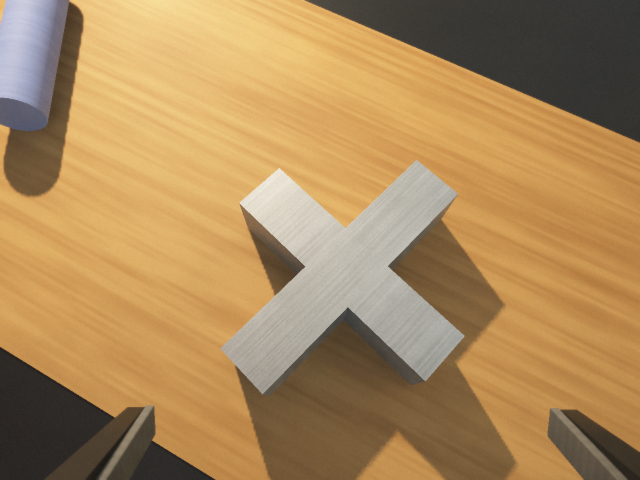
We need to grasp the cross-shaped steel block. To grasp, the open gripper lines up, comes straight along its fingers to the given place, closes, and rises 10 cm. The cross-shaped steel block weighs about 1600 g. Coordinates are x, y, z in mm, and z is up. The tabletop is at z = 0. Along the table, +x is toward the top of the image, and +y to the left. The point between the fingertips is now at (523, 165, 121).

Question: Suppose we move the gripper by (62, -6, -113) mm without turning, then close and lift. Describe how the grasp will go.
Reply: It slips out of the fingers as they lift.

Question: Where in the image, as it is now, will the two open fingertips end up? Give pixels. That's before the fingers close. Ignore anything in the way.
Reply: (250, 286) and (436, 288)

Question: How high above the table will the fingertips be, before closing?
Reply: 8 mm

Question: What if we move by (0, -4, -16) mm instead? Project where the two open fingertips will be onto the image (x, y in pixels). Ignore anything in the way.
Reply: (189, 418) and (536, 420)

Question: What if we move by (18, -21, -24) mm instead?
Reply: (256, 356) and (569, 358)

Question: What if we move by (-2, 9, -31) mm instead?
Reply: (157, 424) and (474, 426)
